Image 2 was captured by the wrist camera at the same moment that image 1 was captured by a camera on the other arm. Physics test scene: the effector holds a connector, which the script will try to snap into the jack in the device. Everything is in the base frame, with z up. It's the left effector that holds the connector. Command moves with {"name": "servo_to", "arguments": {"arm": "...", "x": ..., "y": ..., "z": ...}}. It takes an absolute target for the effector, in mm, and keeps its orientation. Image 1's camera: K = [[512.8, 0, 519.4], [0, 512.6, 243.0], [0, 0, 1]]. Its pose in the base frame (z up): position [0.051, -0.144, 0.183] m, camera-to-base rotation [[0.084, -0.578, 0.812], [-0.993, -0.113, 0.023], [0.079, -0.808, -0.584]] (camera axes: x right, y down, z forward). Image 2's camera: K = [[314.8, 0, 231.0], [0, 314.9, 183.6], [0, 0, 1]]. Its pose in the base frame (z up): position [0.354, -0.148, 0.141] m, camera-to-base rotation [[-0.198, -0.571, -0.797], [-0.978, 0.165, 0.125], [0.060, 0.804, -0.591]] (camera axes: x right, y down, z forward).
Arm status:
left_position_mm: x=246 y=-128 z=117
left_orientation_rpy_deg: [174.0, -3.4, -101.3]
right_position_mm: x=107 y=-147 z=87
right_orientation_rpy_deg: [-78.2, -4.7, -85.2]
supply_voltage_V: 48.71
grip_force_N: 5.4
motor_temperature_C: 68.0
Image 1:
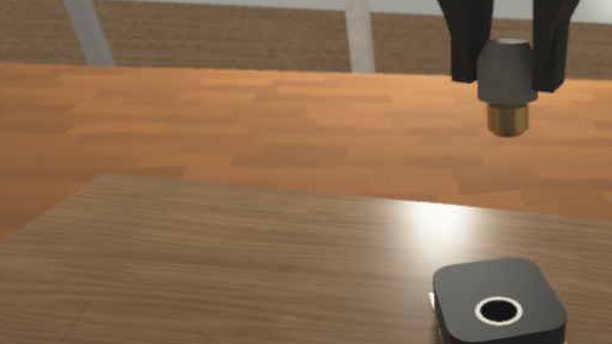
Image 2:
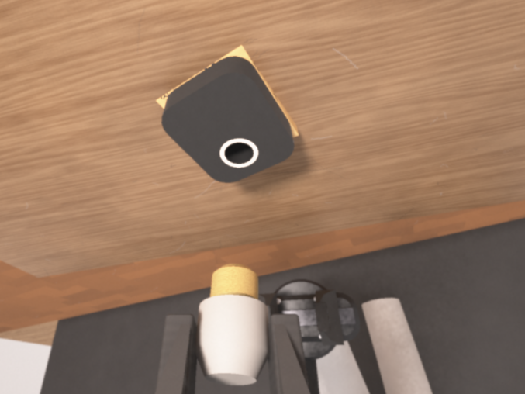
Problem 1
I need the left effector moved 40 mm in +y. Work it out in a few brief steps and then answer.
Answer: Now at x=246 y=-128 z=117
Move by x=0 y=40 z=0
x: 246 + 0 = 246
y: -128 + 40 = -88
z: 117 + 0 = 117
Answer: {"name": "servo_to", "arguments": {"arm": "left", "x": 246, "y": -88, "z": 117}}
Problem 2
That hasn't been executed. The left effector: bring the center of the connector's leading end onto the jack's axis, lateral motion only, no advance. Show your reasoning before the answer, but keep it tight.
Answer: Now at x=246 y=-128 z=117
Move by x=-12 y=1 z=1
x: 246 - 12 = 234
y: -128 + 1 = -127
z: 117 + 1 = 118
Answer: {"name": "servo_to", "arguments": {"arm": "left", "x": 234, "y": -127, "z": 118}}
